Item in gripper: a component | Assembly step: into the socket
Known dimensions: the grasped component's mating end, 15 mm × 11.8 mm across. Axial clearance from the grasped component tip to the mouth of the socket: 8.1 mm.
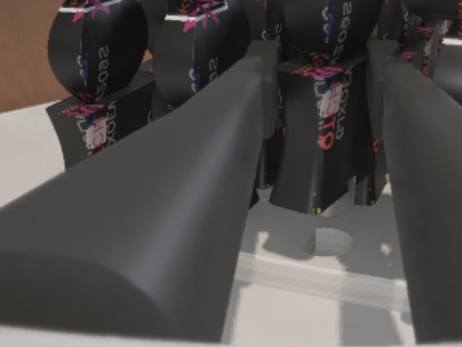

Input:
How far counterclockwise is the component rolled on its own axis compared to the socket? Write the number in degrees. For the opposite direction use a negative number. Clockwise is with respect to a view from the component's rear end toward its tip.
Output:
-9.1
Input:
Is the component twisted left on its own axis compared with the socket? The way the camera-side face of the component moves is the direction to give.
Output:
Yes
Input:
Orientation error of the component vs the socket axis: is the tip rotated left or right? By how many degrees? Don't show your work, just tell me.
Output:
Left, 1.9 degrees
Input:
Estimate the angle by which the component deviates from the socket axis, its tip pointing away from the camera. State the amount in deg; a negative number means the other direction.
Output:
-1.4
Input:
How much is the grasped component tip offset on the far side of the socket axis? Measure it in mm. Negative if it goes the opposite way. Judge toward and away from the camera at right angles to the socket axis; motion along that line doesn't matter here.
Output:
5
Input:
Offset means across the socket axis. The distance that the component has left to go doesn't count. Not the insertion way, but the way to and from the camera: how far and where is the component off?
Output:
5 mm too far from the camera
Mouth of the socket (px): (324,241)
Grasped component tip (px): (325,205)
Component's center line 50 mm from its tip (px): (336,20)
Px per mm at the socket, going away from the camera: 1.9
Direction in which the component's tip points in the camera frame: [-0.05, 0.97, 0.25]
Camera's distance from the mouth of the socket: 18.6 cm
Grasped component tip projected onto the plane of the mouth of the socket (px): (325,232)
